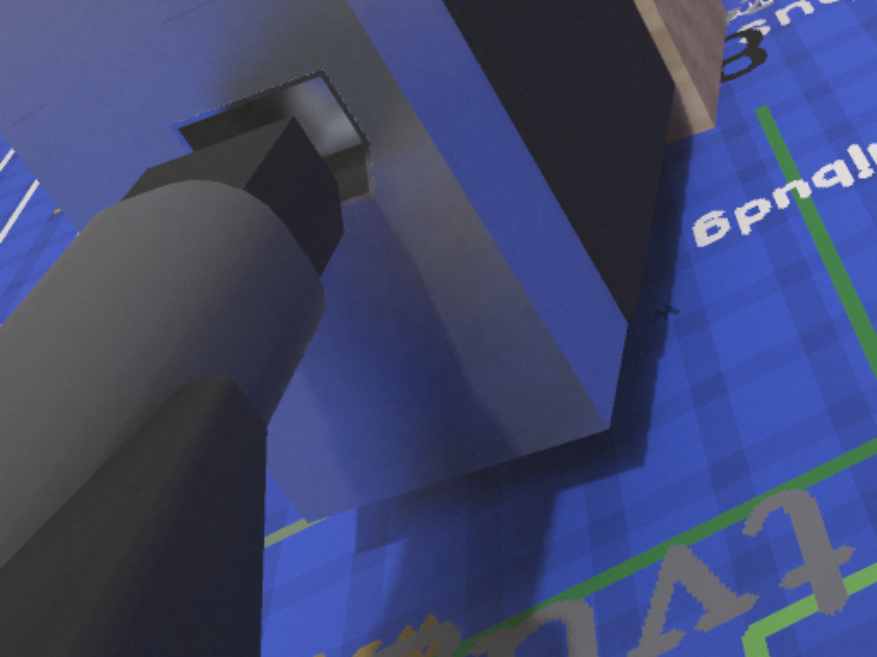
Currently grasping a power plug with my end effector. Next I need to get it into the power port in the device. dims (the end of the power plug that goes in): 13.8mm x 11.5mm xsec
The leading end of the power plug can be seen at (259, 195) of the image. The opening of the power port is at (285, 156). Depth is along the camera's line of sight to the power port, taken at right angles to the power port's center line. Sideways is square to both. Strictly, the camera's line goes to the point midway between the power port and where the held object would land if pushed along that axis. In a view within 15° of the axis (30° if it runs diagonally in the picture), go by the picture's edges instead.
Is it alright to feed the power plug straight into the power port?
Yes. It's lined up and straight, so guide it straight in.
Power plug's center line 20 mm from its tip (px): (155, 351)
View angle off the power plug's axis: 38.9°
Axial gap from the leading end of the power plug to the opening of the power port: 6.2 mm
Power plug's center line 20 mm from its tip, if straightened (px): (156, 353)
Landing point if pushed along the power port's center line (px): (284, 156)
